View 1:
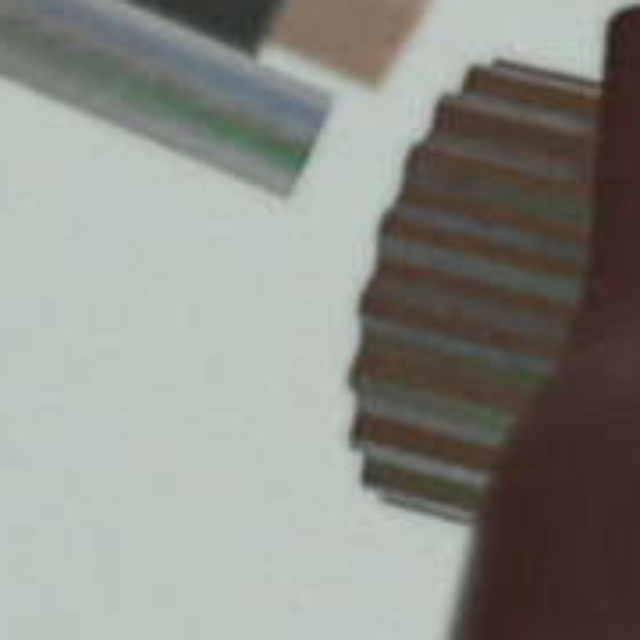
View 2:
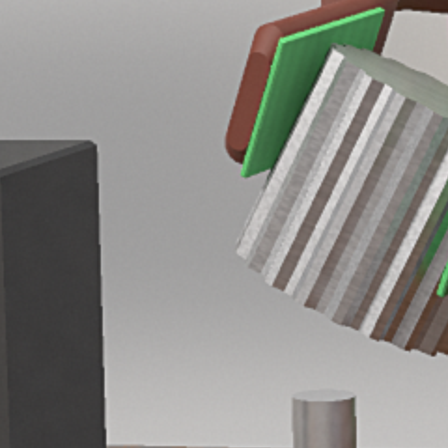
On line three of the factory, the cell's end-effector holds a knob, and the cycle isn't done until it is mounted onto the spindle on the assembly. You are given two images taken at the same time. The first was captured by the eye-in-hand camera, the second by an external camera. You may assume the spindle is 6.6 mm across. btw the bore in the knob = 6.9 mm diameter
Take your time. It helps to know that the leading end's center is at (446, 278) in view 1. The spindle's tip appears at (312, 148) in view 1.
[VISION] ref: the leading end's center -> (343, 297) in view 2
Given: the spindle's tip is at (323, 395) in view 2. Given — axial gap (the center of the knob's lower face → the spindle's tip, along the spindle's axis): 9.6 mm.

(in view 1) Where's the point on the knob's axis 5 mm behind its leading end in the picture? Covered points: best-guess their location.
(530, 299)
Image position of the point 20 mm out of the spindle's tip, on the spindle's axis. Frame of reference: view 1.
(634, 288)
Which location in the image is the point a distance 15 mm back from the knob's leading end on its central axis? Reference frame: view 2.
(407, 168)
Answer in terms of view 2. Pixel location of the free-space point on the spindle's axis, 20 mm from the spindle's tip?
(320, 201)
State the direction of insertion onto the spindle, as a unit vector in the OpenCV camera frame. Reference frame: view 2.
[0.01, 0.99, 0.14]
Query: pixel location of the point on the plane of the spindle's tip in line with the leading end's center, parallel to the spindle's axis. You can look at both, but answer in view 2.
(345, 387)
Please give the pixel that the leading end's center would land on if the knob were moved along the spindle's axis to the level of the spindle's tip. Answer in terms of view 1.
(286, 210)
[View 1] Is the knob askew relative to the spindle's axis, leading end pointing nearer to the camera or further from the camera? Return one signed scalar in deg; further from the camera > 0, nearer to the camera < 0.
26
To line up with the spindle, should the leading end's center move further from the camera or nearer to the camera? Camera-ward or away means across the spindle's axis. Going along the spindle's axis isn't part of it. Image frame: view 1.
further
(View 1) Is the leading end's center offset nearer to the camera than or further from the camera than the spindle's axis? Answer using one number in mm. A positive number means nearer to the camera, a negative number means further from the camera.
3
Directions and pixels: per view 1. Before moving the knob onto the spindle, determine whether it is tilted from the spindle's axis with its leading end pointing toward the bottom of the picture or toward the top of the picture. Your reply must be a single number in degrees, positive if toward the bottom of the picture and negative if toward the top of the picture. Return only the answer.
9
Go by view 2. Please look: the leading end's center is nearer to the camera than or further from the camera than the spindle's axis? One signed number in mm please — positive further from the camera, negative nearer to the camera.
4
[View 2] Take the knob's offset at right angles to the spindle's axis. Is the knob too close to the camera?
No.
